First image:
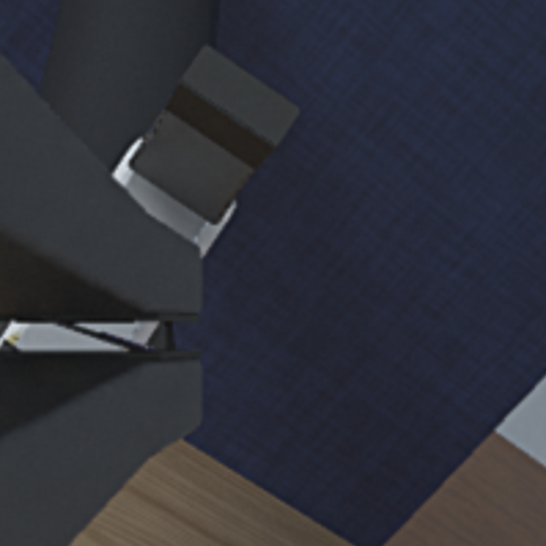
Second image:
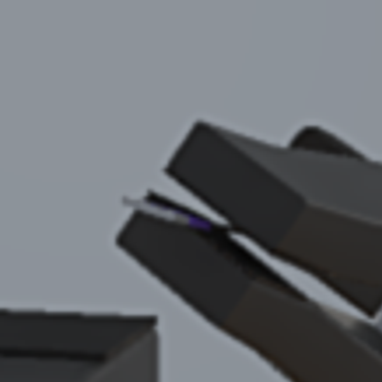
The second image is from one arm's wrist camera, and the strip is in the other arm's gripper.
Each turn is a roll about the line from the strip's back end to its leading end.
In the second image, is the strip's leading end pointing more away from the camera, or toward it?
toward
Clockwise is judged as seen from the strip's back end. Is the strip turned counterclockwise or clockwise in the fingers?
clockwise
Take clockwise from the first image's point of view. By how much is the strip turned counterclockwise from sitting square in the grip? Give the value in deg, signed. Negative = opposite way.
-18
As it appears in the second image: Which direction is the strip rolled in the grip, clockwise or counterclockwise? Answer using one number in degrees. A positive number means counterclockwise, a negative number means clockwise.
18
